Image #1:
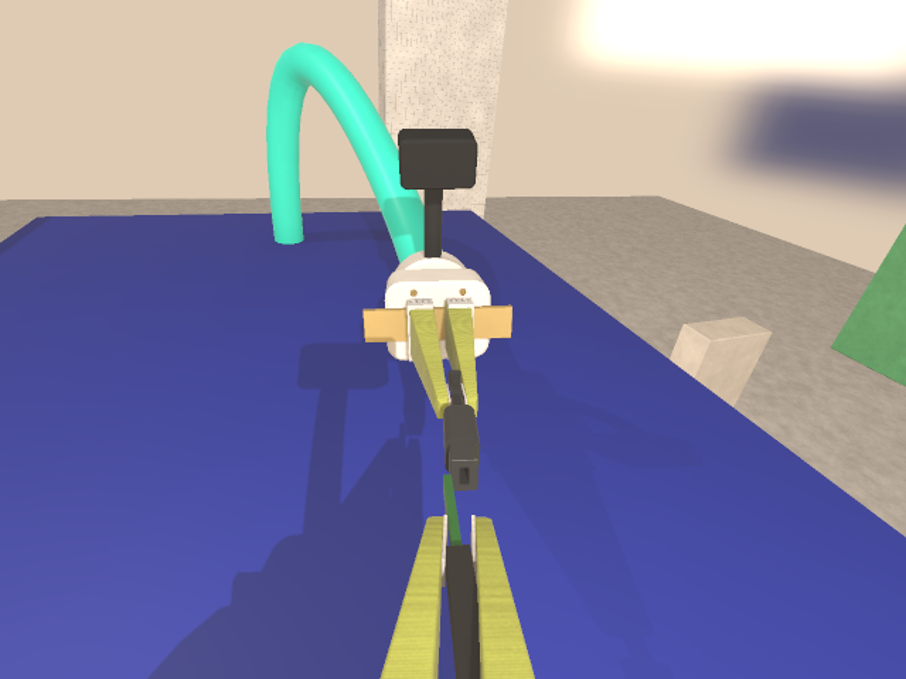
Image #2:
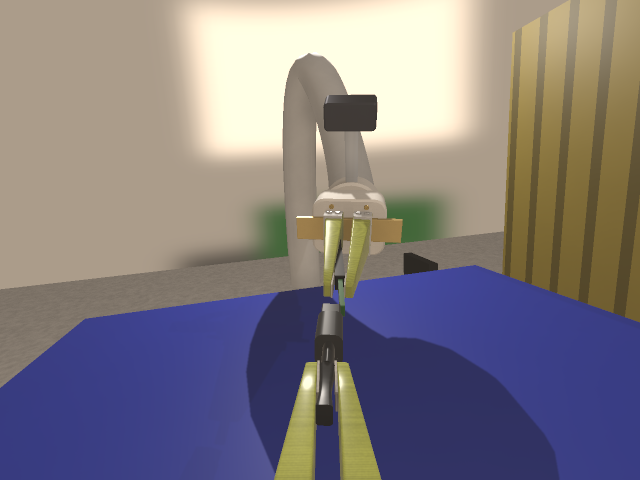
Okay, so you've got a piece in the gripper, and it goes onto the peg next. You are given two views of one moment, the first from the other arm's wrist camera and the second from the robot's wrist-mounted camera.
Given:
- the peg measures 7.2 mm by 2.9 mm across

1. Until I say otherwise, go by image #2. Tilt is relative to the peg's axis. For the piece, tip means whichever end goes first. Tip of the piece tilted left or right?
Right
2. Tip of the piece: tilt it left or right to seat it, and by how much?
Left by 2.8°
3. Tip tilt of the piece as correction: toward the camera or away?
As correction, the tip should be tilted 4.9° toward the camera.
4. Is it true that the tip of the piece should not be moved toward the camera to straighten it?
No
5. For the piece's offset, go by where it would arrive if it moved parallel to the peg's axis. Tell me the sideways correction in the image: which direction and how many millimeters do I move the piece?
Right, 6.5 mm
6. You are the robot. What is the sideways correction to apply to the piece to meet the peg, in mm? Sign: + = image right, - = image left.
+6.5 mm
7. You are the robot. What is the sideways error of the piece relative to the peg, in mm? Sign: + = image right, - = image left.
-6.5 mm
